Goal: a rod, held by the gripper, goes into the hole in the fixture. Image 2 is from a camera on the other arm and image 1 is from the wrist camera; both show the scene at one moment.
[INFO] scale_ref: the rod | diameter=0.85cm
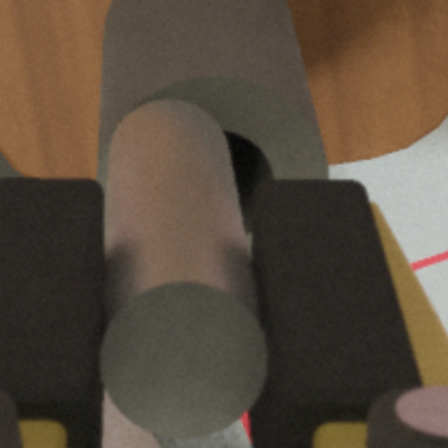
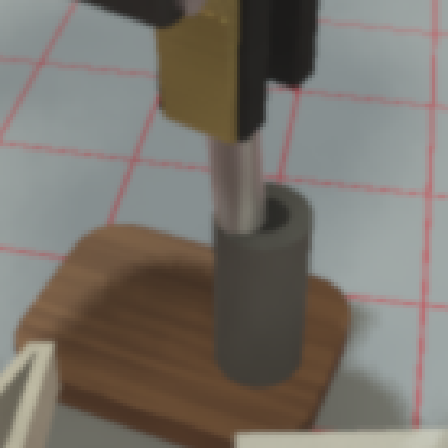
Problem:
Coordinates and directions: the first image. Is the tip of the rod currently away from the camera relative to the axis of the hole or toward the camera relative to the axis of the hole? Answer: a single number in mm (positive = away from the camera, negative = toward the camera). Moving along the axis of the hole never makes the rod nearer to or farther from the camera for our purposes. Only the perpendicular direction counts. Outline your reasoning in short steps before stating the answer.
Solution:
The first image: leading end at (168, 158), hole at (213, 188)
The second image: leading end at (241, 217), hole at (263, 214)
Let g be the gap along the axis, d the offset away from the first image's camera, and s the offset to the right in the first image
s ≈ -2.9 mm
In the first image it looks -2.3 mm out along the axis: 0.36 g + 0.93 d + 0.03 s = -2.3
In the second image it looks -0.7 mm out along the axis: 0.74 g - 0.27 d + 0.62 s = -0.7
Solving: g = 0.5 mm, d = -2.6 mm
Answer: -2.6
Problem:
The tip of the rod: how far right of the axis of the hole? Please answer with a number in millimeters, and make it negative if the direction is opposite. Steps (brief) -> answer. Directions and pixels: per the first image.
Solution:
Leading end at (168, 158), hole at (213, 188)
Gap along the axis ≈ 0.6 mm
Pushed straight in, it lands at (168, 155)
Its miss has a component of 42.1 px left
Scale that way ≈ 14.27 px/mm
Offset = 42.1 / 14.27 = 3.0 mm
Answer: -3.0
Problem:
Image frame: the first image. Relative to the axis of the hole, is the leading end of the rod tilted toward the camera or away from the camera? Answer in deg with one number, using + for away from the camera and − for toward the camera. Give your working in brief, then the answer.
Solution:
If it were straight, the rod would be seen about 20° from end-on
It's seen about 15° from end-on
Its tail end leans 20 - 15 = 5° toward the camera, so its leading end points away from the camera
Answer: +5
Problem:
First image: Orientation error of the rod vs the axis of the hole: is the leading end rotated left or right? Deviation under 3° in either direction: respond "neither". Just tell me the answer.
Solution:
neither
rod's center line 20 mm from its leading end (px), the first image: (174, 242)
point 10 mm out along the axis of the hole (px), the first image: (218, 243)
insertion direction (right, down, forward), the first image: [0.01, -0.42, 0.91]
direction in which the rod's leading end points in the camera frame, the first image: [0.01, -0.33, 0.94]
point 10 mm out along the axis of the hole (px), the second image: (265, 167)
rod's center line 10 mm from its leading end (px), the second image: (236, 168)
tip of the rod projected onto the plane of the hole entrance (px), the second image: (241, 220)
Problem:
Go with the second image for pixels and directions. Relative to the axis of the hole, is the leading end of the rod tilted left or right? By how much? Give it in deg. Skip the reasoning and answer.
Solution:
5° right
